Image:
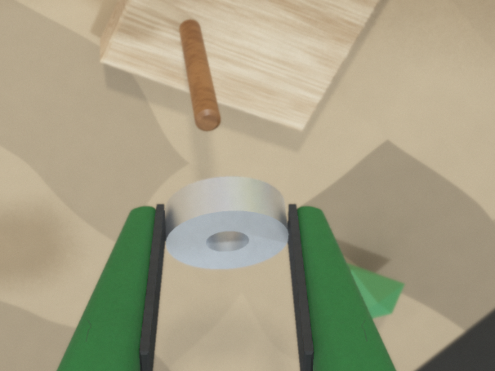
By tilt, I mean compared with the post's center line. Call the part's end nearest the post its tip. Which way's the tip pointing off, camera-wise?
Toward the camera.

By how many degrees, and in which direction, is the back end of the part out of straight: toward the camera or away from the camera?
21.4°, away from the camera

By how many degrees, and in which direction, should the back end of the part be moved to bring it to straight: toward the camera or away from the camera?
21.4°, toward the camera

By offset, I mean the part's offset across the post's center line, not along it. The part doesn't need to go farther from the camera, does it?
No, it doesn't.

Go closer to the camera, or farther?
Closer.

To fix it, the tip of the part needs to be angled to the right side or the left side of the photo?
It needs to be angled to the left side.

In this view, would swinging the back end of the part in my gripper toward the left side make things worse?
Yes

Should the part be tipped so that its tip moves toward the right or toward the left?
Its tip should move toward the left.
